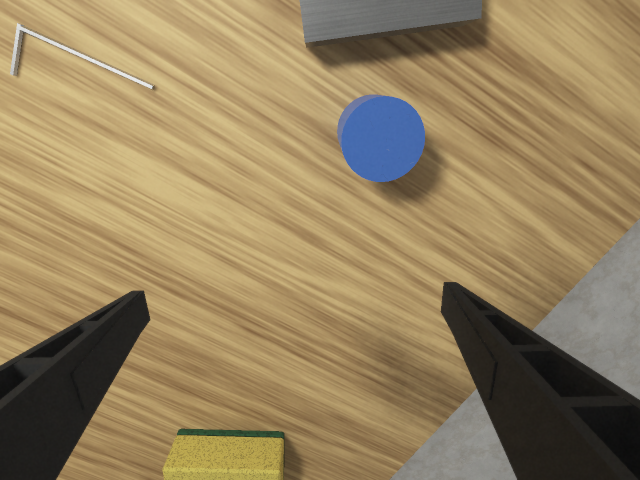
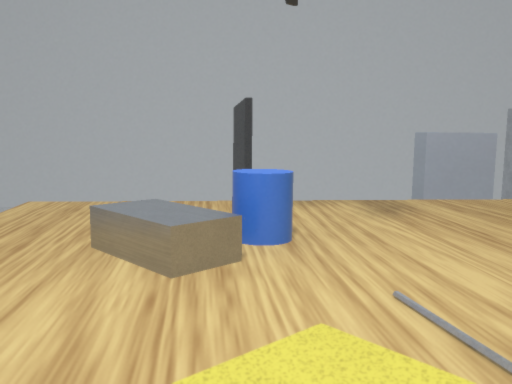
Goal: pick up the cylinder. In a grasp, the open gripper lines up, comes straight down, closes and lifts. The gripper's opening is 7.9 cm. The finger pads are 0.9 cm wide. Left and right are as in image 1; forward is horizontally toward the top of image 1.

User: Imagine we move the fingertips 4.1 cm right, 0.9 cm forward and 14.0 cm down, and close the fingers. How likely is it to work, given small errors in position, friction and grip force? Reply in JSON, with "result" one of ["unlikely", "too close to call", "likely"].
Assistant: {"result": "too close to call"}

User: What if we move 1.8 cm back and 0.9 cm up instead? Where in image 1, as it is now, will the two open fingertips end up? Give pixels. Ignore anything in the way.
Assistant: (144, 381) and (444, 373)

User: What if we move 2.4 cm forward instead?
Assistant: (131, 221) and (453, 212)

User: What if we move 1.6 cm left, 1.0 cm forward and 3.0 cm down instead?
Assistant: (130, 231) and (369, 224)

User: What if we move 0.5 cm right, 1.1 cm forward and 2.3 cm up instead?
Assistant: (116, 315) and (506, 304)

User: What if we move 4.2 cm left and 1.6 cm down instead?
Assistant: (29, 278) and (287, 271)

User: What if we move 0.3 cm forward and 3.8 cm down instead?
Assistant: (189, 242) and (411, 236)

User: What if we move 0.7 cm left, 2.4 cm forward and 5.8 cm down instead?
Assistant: (181, 172) and (385, 166)
